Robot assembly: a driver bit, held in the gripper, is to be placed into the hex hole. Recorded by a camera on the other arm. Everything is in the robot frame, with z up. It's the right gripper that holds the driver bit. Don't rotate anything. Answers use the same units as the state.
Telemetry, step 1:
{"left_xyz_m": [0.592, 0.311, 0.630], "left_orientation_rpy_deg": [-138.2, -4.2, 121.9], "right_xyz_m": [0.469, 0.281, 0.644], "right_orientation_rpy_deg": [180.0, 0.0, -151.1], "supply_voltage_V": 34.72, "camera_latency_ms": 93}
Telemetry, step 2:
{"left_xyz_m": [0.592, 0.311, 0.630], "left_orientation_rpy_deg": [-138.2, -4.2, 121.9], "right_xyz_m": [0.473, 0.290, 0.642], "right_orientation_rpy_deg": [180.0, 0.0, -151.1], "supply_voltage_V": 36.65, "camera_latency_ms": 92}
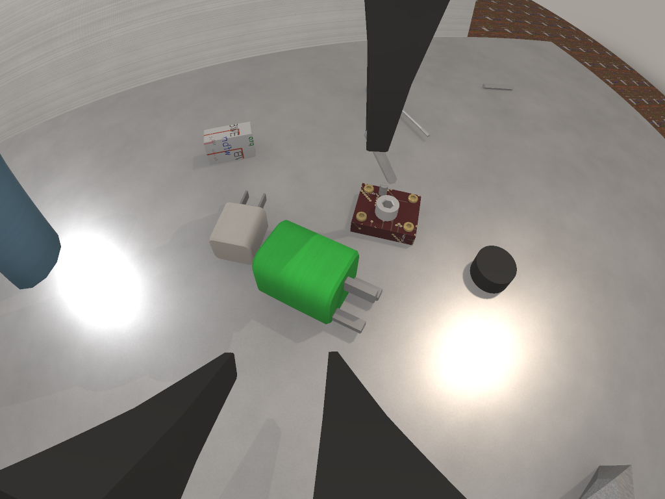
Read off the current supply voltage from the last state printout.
36.65 V
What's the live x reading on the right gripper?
0.473 m
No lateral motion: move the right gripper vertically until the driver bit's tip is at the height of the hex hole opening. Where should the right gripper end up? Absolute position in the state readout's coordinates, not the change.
[0.473, 0.290, 0.624]
